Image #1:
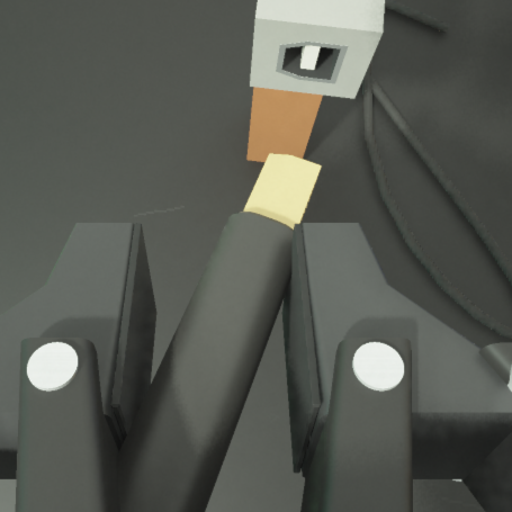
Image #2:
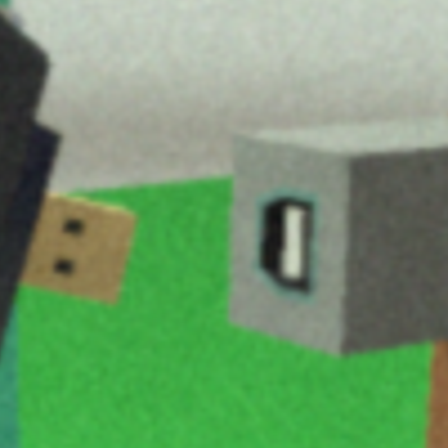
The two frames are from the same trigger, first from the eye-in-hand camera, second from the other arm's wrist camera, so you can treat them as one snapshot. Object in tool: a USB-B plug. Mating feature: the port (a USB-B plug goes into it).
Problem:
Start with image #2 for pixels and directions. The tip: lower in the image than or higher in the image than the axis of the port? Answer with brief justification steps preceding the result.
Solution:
Tip at (115, 254), port at (286, 243)
Gap along the axis ≈ 18.8 mm
Pushed straight in, it lands at (279, 235)
Its miss has a component of 8.8 px toward the top of the picture
Scale that way ≈ 10.78 px/mm
Offset = 8.8 / 10.78 = 0.8 mm
So: Higher

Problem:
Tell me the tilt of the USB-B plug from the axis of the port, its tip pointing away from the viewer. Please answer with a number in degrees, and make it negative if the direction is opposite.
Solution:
-11

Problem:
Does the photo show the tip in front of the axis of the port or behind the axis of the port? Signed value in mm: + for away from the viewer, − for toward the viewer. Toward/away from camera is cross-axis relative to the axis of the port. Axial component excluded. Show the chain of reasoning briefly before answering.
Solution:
Image #2: tip at (115, 254), port at (286, 243)
Image #1: tip at (291, 173), port at (309, 62)
Let g be the gap along the axis, d the offset away from image #2's camera, and s the offset downward in image #2
s ≈ -0.8 mm
In image #2 it looks 15.4 mm out along the axis: 0.79 g + 0.61 d = 15.4
In image #1 it looks -1.0 mm across the axis (right is positive): -0.99 d + 0.13 s = -1.0
Solving: g = 18.8 mm, d = 0.9 mm
So: 0.9

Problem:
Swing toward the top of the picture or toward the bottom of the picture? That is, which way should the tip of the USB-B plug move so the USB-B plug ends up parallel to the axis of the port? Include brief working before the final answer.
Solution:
Tip at (115, 254)
10 mm back along its center line: (11, 230)
If it were straight, that would be at (19, 265)
The difference has a component of 35.9 px toward the top of the picture
At about 11.7 px/mm, that's 35.9 / 11.7 = 3.1 mm
Its tail end leans asin(3.1 / 10) = 18° that way, so its tip points toward the bottom of the picture
So: Up

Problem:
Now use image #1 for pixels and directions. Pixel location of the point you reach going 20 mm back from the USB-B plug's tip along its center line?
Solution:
(242, 291)

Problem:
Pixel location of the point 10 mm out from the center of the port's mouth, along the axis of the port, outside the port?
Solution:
(303, 120)

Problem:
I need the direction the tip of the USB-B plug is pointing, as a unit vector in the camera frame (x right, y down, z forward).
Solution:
[0.36, -0.77, 0.53]

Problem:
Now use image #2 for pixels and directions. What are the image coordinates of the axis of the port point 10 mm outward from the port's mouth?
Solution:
(200, 253)

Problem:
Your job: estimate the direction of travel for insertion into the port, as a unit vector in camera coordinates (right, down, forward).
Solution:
[0.83, -0.22, 0.51]

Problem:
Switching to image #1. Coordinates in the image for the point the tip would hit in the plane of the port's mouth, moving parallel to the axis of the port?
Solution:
(303, 59)
